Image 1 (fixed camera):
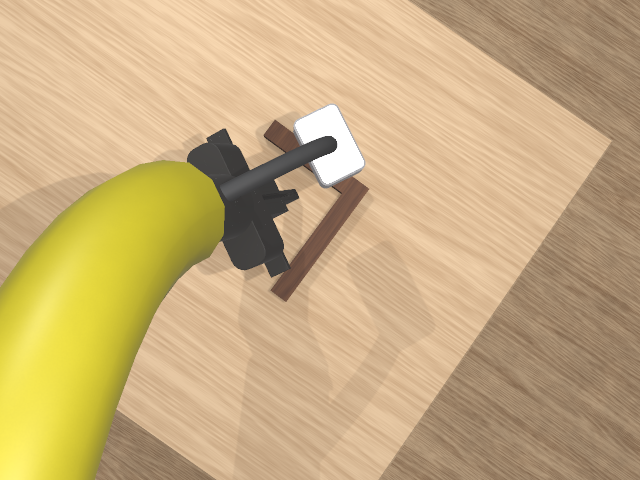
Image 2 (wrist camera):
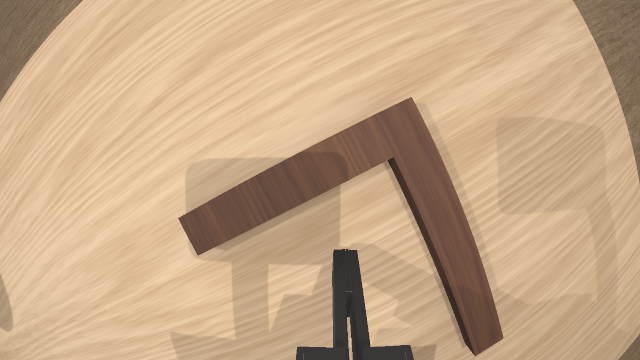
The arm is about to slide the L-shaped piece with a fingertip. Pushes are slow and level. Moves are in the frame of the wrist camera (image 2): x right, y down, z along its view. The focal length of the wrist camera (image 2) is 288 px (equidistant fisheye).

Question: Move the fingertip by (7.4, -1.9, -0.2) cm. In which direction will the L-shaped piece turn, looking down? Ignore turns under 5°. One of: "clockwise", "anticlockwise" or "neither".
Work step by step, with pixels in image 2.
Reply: The push goes from (344, 261) to (493, 215).
In image 2, it goes mostly right.
The center of mass is at (386, 223).
The push's line passes below the center of mass.
Pushing right, below the center of mass, turns it counterclockwise.
Answer: anticlockwise
